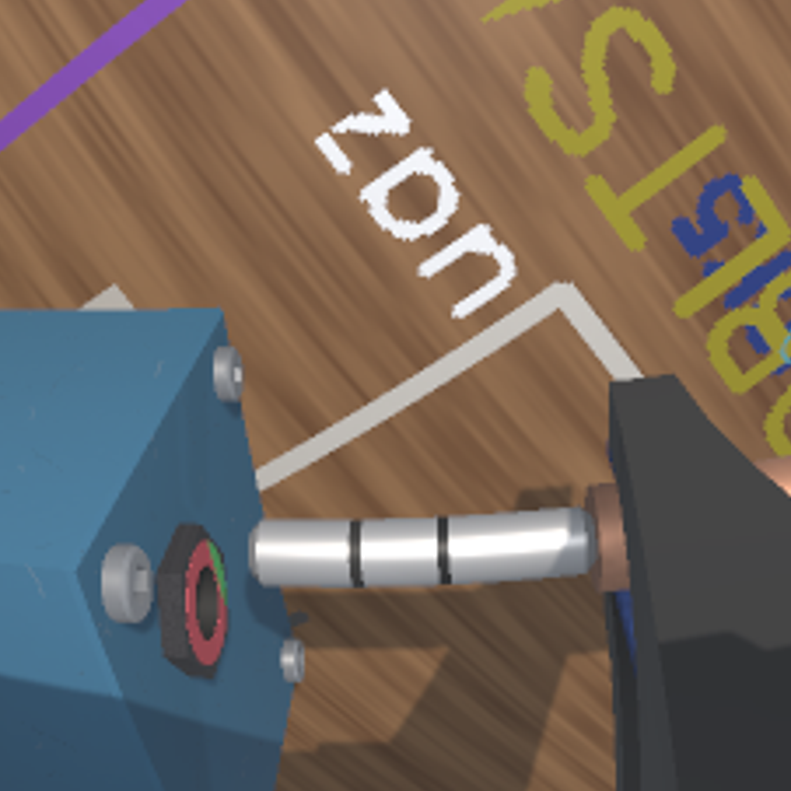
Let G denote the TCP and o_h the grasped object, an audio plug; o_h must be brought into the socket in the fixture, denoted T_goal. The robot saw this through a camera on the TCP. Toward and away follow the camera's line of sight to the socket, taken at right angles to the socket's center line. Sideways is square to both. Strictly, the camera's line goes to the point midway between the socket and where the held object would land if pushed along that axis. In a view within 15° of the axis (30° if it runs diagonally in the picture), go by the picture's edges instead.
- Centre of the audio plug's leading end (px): (253, 552)
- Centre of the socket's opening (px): (207, 602)
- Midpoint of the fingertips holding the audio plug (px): (636, 493)
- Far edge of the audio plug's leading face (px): (259, 552)
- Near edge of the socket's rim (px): (194, 603)
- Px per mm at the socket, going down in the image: 11.0
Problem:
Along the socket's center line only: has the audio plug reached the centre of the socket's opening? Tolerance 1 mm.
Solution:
No
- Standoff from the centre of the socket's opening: 3.0 mm
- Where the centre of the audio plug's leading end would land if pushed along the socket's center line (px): (221, 551)
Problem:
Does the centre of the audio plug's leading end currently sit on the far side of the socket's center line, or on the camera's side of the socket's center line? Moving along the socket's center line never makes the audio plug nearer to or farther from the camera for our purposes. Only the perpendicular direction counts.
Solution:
Far side
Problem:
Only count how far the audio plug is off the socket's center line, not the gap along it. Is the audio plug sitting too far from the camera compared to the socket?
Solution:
Yes
